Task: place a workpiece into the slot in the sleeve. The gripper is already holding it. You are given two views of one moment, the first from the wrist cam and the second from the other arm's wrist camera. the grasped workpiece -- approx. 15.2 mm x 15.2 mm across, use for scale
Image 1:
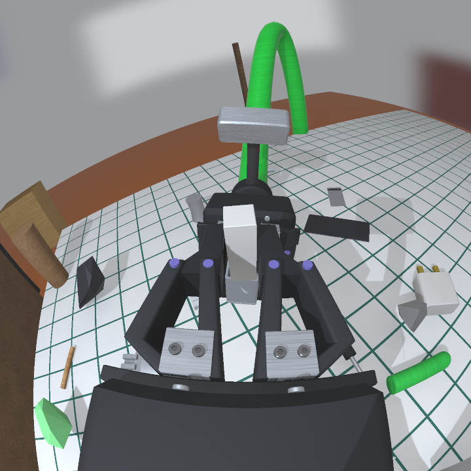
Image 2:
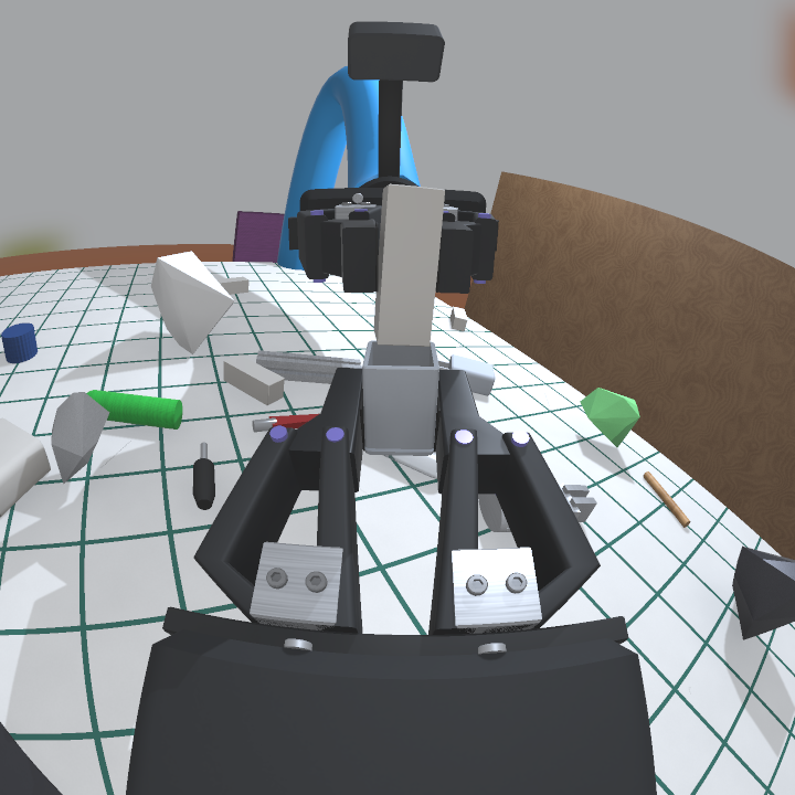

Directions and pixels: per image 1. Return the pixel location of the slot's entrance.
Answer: (243, 266)

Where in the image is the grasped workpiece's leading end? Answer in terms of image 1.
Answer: (243, 270)

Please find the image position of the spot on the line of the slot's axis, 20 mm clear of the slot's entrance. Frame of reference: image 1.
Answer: (244, 243)

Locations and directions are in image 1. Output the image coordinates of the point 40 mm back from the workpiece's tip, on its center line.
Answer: (239, 222)

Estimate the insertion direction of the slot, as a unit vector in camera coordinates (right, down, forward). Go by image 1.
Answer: [0.00, 0.73, 0.68]

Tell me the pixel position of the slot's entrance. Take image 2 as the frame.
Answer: (401, 353)

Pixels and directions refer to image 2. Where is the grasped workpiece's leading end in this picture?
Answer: (400, 338)

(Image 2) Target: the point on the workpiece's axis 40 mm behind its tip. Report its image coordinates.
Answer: (411, 205)

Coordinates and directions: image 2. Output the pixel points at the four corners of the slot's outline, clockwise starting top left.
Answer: (372, 341), (430, 342), (434, 366), (367, 365)

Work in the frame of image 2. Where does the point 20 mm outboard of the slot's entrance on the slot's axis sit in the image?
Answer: (402, 286)

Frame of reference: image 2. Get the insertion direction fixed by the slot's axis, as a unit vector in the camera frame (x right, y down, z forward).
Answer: [-0.01, 0.88, 0.48]

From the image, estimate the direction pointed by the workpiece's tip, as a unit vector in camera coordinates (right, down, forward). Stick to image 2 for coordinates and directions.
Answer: [-0.07, 0.90, 0.42]

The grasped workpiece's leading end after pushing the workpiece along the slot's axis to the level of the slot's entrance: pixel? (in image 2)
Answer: (400, 346)

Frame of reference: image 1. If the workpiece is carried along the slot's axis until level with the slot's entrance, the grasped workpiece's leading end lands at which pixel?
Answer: (243, 273)

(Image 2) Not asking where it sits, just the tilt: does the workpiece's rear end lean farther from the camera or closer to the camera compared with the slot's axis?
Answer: Farther

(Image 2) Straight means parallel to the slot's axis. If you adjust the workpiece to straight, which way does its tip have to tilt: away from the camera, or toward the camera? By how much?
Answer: Away from the camera, 3 degrees

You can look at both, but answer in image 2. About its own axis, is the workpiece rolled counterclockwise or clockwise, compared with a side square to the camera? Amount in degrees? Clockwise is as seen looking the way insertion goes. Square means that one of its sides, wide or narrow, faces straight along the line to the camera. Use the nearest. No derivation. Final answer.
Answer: Counterclockwise, 9°

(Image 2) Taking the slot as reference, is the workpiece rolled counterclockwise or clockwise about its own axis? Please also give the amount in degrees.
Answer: Counterclockwise, 8°

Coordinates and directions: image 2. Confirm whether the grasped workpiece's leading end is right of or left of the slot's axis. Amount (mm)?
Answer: Left, 0.3 mm

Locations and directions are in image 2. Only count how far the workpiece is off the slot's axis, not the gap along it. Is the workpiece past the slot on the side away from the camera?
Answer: Yes

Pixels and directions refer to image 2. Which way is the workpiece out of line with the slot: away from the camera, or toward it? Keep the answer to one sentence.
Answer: It is out of line away from the camera.

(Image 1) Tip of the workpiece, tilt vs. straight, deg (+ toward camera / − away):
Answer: -3°
